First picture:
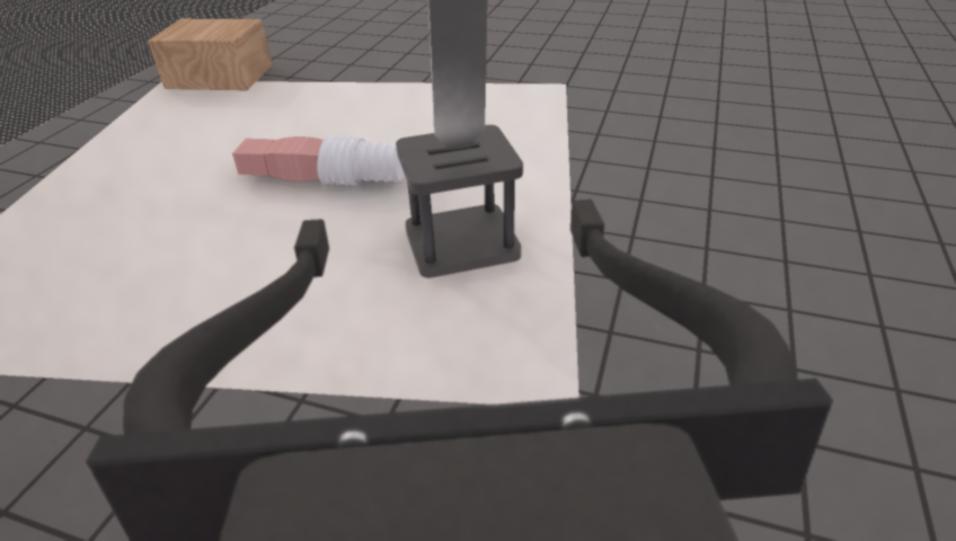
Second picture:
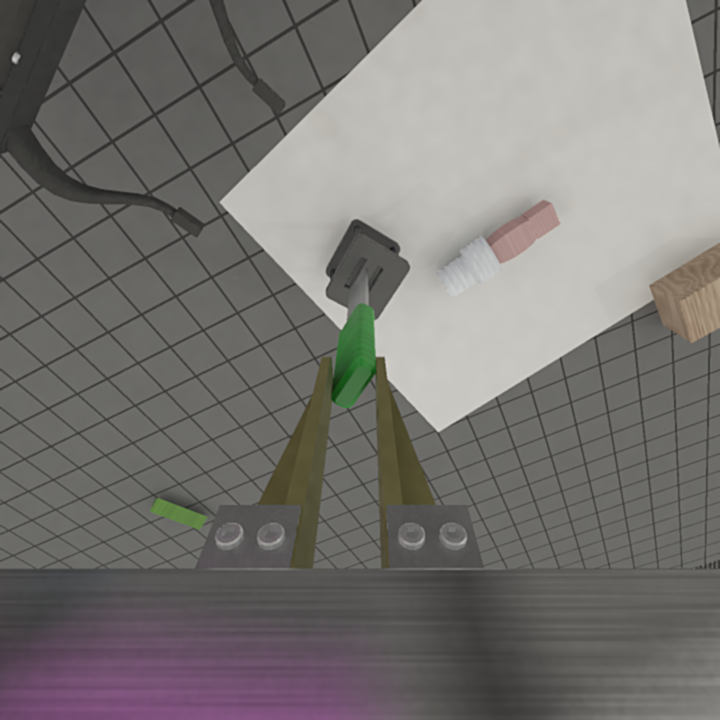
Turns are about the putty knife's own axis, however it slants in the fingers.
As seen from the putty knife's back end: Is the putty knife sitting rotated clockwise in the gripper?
Yes

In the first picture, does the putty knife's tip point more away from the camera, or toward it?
Away
